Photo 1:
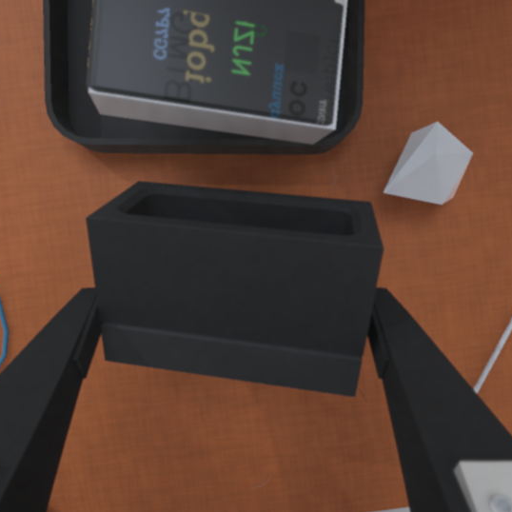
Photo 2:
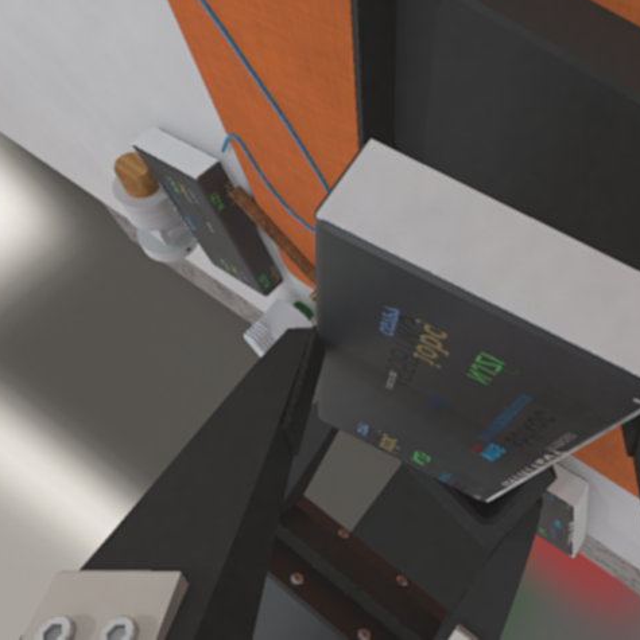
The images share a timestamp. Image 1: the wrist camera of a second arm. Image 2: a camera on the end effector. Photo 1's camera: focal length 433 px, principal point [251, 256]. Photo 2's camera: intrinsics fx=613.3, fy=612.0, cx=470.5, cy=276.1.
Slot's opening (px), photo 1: [241, 208]
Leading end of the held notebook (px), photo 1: [212, 121]
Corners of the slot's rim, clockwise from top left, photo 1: [118, 210], [149, 187], [351, 206], [355, 234]
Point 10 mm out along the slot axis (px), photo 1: [242, 173]
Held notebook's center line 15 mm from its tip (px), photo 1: [218, 63]
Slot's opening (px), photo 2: [445, 436]
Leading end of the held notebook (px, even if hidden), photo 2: [413, 433]
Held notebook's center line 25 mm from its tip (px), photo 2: [425, 413]
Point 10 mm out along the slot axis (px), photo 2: [441, 439]
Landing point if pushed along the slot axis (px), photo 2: [425, 427]
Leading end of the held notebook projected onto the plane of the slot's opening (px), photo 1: [212, 208]
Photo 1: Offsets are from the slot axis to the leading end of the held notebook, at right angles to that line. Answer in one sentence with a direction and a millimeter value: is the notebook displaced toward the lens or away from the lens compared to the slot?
It is displaced 1.1 mm toward the lens.
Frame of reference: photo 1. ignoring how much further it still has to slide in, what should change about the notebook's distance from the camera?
make it farther
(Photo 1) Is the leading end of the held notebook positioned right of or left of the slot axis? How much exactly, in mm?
8.0 mm left
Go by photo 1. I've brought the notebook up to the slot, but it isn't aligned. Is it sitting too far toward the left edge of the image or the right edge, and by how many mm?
The left edge, 8.0 mm
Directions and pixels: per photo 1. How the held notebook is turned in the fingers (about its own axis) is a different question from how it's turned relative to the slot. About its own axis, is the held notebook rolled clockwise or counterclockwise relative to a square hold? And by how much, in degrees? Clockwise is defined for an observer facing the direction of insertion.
23 deg clockwise
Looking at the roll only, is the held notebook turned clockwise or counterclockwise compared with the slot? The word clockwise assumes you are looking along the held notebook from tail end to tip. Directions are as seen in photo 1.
Counterclockwise
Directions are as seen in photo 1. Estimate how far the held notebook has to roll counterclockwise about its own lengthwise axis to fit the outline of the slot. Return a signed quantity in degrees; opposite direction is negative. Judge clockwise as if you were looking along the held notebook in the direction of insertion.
-19
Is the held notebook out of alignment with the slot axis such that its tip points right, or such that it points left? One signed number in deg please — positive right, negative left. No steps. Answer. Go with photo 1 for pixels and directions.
-4
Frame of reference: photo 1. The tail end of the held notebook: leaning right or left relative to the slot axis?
Right
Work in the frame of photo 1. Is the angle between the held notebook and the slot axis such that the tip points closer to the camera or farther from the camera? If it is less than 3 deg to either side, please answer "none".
Closer
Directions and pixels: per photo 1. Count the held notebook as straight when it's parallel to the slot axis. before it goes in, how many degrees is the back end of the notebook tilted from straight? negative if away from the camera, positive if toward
-25°
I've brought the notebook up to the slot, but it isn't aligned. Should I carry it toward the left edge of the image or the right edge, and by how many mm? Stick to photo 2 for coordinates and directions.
The right edge, 7.4 mm
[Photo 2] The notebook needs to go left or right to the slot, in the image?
Right
